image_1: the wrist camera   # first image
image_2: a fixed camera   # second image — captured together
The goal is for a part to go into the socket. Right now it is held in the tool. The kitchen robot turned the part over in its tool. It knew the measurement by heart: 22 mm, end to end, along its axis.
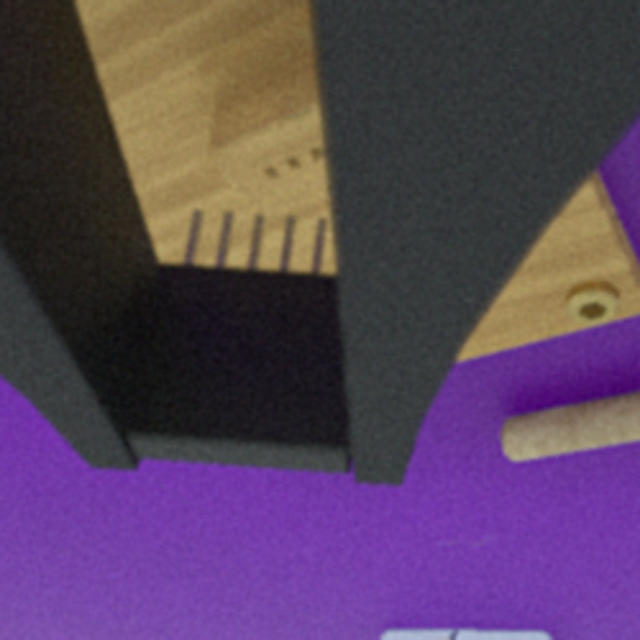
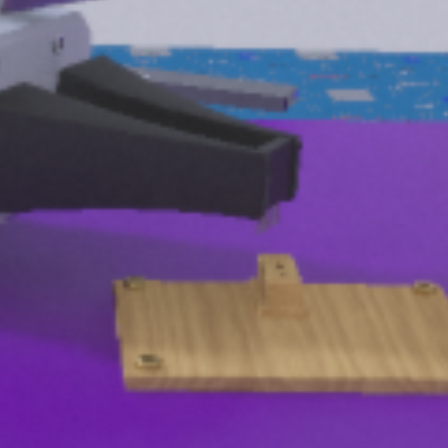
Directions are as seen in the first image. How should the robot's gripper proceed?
Roll the part 29.7° counterclockwise, as seen from its rear end. Shift the part 4 mm right and 2 mm to the far side. Then slide it straight in.
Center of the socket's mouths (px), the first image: [329, 150]
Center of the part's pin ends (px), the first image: [276, 217]
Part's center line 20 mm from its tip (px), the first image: [243, 433]
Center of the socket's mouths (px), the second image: [279, 266]
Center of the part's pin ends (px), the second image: [267, 229]
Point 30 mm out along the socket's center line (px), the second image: [287, 152]
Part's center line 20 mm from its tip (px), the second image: [272, 152]
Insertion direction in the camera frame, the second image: [-0.07, 0.98, 0.17]
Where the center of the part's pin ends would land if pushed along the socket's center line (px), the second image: [264, 268]
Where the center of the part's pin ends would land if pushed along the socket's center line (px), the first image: [290, 121]
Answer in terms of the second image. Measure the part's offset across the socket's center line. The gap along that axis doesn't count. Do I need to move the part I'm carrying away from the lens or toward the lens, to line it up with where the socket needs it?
I need to move it away from the lens.
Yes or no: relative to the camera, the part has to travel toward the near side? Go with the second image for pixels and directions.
No
